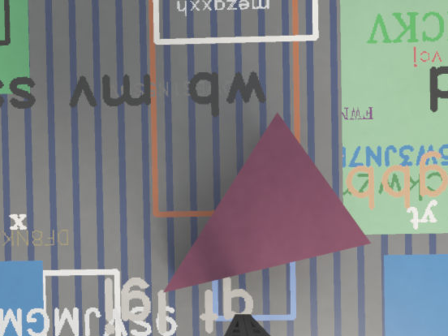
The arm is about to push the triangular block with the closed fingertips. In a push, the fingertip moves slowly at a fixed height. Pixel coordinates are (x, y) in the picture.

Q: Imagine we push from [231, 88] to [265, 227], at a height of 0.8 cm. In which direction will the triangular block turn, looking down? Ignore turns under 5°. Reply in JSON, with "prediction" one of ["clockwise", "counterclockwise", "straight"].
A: {"prediction": "clockwise"}
